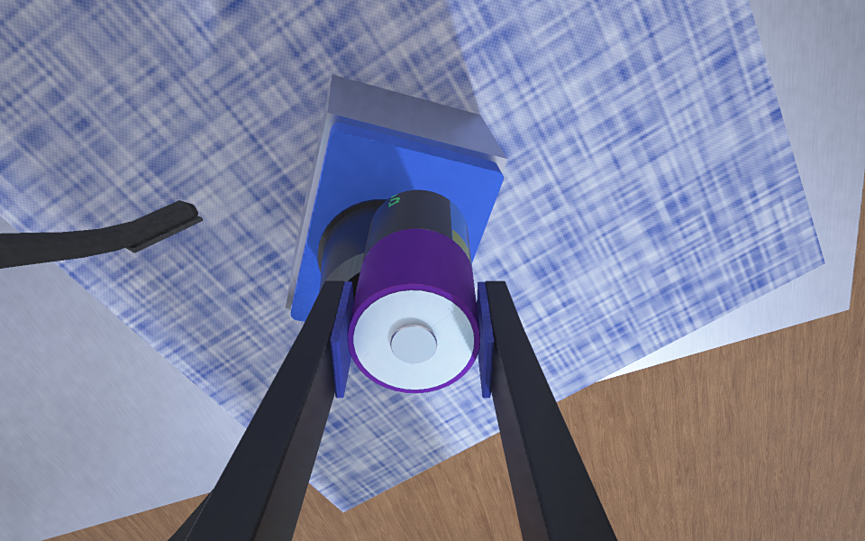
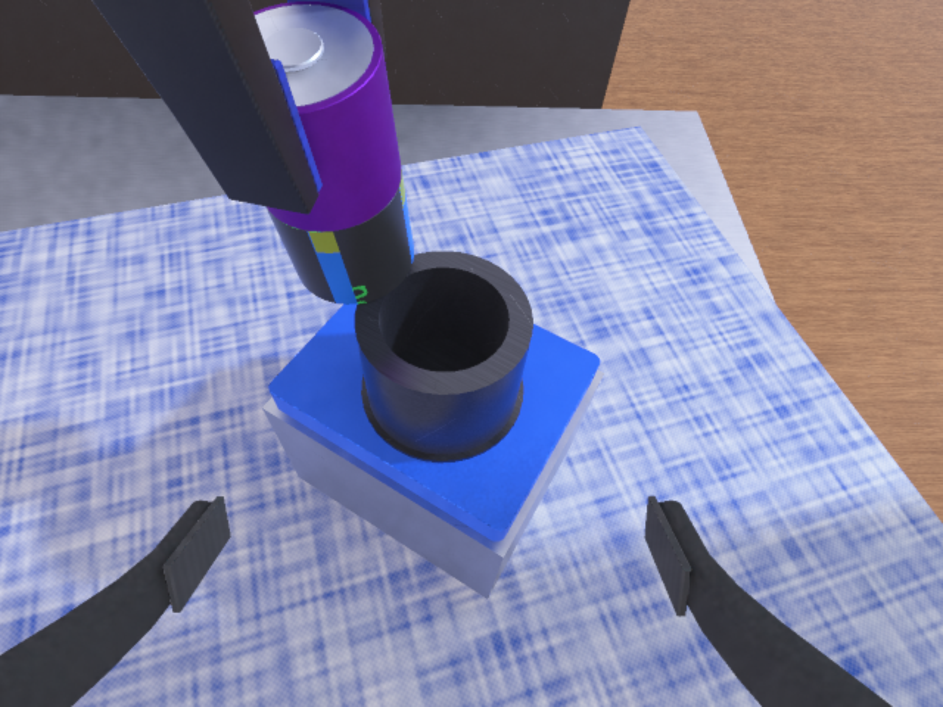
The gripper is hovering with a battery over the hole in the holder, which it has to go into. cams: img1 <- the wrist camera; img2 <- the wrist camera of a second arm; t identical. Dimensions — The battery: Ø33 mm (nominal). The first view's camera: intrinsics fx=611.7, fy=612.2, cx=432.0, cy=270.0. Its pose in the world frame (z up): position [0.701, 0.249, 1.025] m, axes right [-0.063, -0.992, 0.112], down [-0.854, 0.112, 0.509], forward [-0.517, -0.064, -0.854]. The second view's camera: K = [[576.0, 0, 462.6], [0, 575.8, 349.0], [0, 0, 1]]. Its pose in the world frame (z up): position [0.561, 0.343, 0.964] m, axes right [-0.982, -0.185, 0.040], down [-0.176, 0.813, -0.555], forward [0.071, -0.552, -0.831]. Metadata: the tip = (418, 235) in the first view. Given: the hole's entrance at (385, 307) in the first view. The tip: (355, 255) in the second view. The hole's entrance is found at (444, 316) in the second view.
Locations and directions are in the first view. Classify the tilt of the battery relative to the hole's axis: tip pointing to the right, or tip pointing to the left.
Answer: Right
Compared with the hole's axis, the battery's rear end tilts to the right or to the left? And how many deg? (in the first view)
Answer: 6 deg left
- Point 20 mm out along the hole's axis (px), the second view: (445, 265)
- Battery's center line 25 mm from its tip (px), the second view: (335, 191)
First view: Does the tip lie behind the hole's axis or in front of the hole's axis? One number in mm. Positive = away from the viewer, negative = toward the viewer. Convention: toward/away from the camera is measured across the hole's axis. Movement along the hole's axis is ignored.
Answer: -27.9
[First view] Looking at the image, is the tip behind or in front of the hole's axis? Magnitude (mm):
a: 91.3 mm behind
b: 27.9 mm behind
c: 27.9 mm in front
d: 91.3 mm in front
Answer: c
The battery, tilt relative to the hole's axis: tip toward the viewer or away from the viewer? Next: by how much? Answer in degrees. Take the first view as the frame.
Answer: 3 deg away
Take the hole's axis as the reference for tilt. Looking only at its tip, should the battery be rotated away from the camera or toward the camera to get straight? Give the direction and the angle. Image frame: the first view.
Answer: Toward the camera, 3°
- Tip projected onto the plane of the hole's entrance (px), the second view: (356, 259)
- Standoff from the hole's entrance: 1.9 mm
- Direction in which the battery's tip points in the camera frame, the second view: [0.02, 0.47, 0.88]
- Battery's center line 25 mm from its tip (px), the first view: (417, 271)
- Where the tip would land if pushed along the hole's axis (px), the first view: (418, 233)
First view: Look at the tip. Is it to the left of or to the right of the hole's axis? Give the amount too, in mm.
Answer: 14.8 mm right
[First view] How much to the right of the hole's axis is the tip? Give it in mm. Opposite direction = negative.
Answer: +14.8
